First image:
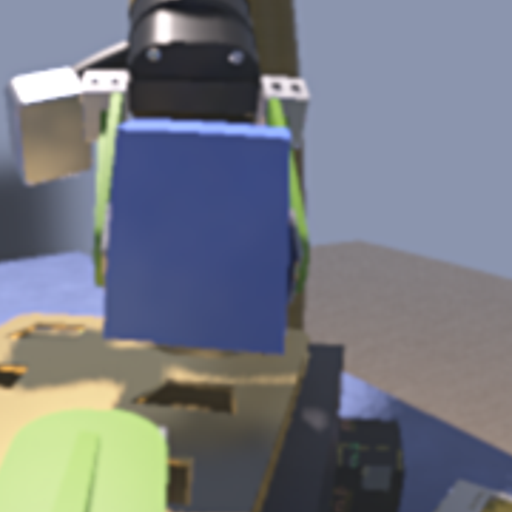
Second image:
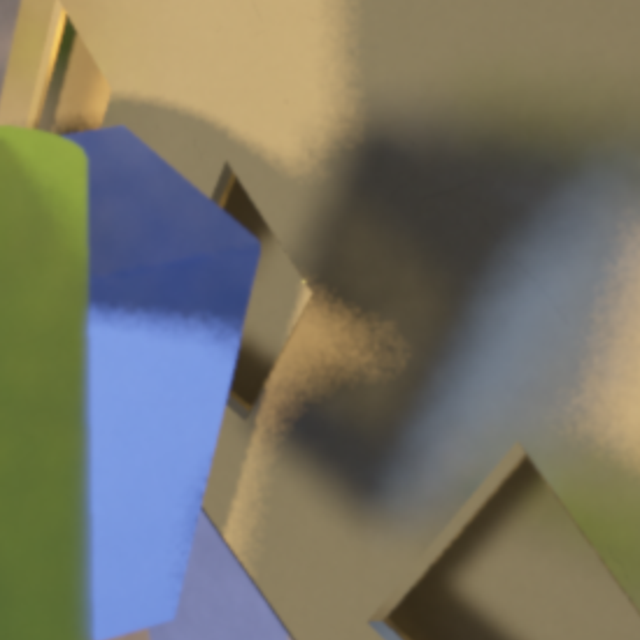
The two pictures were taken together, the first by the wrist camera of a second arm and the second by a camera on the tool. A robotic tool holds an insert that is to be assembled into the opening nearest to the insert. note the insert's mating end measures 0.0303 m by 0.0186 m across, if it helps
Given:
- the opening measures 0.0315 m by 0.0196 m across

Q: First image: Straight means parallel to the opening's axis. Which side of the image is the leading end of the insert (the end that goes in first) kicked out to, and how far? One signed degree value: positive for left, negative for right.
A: 3.6°
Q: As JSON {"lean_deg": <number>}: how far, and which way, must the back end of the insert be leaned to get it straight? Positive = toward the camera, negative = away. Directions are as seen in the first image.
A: {"lean_deg": -6.1}
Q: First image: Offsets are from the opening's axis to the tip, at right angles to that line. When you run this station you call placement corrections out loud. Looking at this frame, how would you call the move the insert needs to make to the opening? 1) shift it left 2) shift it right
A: 1
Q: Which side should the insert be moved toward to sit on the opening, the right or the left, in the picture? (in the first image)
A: left
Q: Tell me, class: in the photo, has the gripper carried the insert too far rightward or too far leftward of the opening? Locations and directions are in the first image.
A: It has carried it too far rightward.
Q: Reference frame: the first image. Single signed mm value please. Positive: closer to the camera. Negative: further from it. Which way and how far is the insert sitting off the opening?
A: -8.9
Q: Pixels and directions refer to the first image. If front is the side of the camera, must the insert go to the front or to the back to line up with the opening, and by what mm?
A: To the front, 8.9 mm.
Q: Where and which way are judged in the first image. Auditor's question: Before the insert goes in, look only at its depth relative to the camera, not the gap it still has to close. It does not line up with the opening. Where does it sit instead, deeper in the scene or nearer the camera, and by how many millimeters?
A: Deeper in the scene, 8.9 mm
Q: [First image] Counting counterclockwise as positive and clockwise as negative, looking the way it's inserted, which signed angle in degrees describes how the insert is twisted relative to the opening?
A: 9.3°
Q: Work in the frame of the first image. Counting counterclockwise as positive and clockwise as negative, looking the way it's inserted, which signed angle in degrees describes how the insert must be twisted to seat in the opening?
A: -9.3°
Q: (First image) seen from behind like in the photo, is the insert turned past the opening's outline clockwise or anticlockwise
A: anticlockwise
